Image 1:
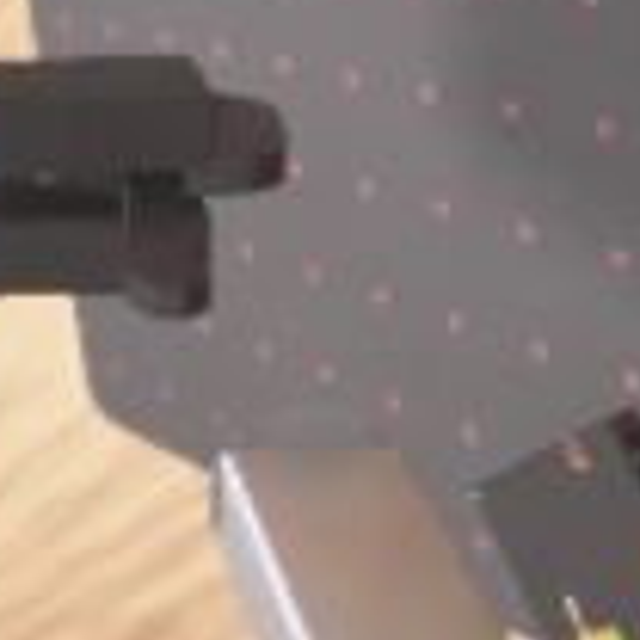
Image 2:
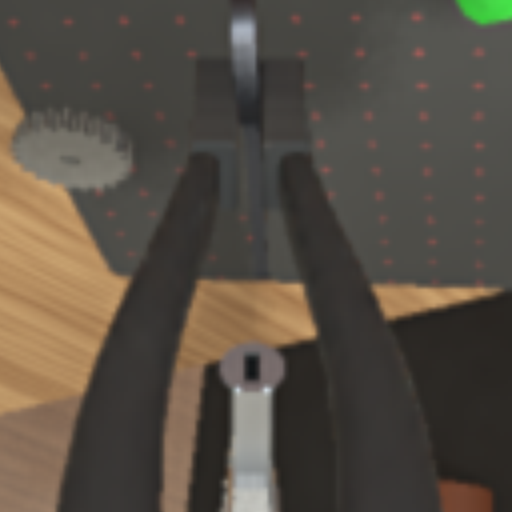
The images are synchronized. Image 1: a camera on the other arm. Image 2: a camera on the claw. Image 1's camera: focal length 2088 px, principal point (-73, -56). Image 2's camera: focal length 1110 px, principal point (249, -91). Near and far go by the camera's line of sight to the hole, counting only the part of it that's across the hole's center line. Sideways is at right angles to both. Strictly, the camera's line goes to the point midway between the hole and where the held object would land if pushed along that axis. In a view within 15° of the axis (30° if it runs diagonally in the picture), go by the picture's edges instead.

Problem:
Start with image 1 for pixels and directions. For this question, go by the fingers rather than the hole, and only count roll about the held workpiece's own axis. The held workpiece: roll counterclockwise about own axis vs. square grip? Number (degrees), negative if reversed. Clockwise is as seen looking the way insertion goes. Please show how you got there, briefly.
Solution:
Across its tip, its midline runs from (157, 304) to (183, 305)
Square in the fingers, that would run from (157, 304) to (183, 305)
So it's rolled about 0°
So: 0

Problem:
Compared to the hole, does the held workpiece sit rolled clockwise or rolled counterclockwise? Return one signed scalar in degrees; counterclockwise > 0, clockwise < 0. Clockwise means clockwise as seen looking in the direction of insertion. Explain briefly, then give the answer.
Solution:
Across its tip, its midline runs from (157, 304) to (183, 305)
Matched to the hole, that would run from (157, 304) to (183, 305)
So it's rolled about 0°
So: 0

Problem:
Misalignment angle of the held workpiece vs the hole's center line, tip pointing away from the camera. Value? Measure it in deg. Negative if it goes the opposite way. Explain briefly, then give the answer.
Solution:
Tip at (170, 305)
30 mm back along its center line: (159, 183)
If it were straight, that would be at (109, 162)
The difference has a component of 38.2 px away from the camera
At about 10.91 px/mm, that's 38.2 / 10.91 = 3.5 mm
Its back end leans asin(3.5 / 30) = 7° that way, so its tip points towards the camera
So: -7

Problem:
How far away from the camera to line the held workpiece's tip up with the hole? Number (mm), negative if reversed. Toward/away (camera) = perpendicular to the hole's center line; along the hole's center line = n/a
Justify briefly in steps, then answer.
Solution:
Image 1: tip at (170, 305), hole at (307, 496)
Image 2: tip at (262, 278), hole at (252, 367)
Let g be the gap along the axis, d the offset away from image 1's camera, and s the offset to the right in image 1
s ≈ -2.9 mm
In image 1 it looks 15.8 mm out along the axis: 0.53 g - 0.85 d - 0.02 s = 15.8
In image 2 it looks 14.4 mm out along the axis: 0.69 g + 0.29 d + 0.66 s = 14.4
Solving: g = 24.9 mm, d = -3.0 mm
So: 3.0

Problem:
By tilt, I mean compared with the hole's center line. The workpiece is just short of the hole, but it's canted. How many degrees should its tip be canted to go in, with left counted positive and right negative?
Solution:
-6°
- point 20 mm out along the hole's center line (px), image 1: (238, 354)
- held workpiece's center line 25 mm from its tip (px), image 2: (253, 148)
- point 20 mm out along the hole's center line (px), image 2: (252, 283)
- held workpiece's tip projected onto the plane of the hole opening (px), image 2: (261, 383)
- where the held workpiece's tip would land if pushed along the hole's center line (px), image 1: (243, 473)

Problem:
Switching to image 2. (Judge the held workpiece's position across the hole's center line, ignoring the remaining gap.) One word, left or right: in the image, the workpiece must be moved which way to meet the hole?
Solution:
left

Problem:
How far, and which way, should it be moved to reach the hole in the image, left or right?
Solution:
1.7 mm left
